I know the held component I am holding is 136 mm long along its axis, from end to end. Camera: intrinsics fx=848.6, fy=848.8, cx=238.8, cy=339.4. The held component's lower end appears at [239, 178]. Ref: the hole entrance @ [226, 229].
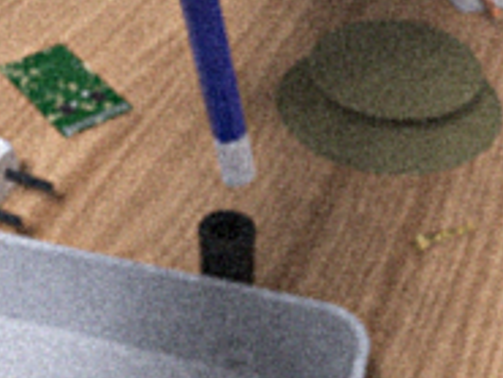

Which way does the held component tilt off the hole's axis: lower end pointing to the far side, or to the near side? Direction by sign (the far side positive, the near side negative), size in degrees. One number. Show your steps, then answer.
If it were straight, the held component would be seen about 50° from end-on
It's seen about 52° from end-on
Its upper end leans 52 - 50 = 2° to the far side, so its lower end points to the near side
So: -2
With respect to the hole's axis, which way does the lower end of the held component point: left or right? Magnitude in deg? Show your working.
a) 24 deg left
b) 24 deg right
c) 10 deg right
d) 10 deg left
Lower end at [239, 178]
30 mm back along its center line: [216, 74]
If it were straight, that would be at [240, 74]
The difference has a component of 24.1 px left
At about 4.44 px/mm, that's 24.1 / 4.44 = 5.4 mm
Its upper end leans asin(5.4 / 30) = 10° that way, so its lower end points right
So: c
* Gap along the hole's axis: 17.5 mm
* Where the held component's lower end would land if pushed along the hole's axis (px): [238, 228]
